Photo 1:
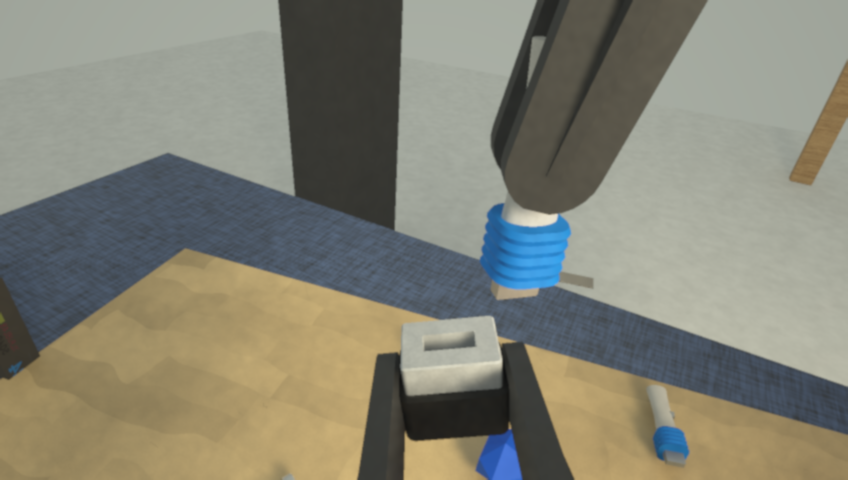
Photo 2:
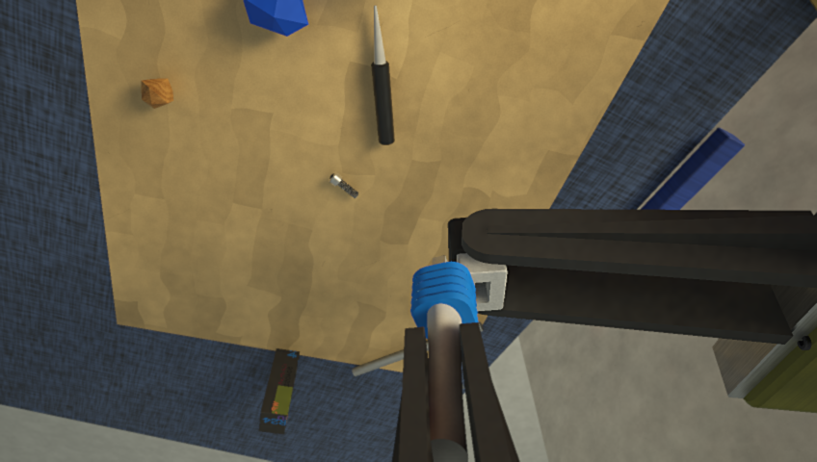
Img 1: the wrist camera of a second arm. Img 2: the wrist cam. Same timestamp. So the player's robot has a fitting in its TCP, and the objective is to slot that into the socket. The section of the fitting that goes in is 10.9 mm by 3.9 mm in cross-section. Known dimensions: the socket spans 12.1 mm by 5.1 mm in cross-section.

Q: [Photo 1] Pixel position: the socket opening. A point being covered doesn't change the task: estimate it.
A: [449, 341]
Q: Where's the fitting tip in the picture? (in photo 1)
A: [513, 293]
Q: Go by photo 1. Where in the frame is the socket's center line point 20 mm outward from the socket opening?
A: [442, 271]
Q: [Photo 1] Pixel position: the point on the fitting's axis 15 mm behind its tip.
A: [524, 240]
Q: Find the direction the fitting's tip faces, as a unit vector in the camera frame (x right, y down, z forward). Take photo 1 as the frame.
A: [-0.07, 0.87, 0.49]
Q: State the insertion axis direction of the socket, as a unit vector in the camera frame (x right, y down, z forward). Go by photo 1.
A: [0.11, 0.83, 0.55]
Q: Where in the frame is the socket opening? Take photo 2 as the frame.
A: [482, 293]
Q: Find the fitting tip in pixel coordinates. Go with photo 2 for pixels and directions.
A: [443, 268]
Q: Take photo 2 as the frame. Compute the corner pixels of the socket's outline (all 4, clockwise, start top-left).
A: [475, 282], [490, 281], [489, 302], [474, 303]
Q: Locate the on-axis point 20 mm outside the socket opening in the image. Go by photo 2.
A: [491, 347]
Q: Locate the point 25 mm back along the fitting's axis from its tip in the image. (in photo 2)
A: [444, 331]
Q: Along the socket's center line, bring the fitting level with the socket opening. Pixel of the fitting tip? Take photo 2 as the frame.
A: [443, 264]
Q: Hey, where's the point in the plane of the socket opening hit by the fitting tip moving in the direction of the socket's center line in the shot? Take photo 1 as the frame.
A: [513, 298]
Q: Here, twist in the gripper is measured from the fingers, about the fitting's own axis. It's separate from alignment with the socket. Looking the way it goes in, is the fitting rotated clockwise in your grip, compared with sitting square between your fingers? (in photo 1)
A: No
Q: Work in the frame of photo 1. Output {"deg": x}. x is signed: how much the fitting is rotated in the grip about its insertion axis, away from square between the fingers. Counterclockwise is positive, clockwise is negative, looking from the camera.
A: {"deg": 12.8}
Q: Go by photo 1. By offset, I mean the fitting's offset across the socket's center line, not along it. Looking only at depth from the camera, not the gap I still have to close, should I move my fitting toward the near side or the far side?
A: Toward the near side.
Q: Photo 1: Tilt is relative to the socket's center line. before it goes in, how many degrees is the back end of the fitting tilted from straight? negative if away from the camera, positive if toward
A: -5.3°
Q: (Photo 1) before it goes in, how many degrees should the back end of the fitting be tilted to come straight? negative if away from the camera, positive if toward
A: +5.3°
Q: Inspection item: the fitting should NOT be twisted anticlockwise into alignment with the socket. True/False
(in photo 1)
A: True
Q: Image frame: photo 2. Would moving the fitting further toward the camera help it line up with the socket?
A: No
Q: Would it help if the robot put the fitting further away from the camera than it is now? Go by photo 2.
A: Yes
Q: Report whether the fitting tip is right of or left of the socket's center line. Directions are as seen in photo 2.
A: Left
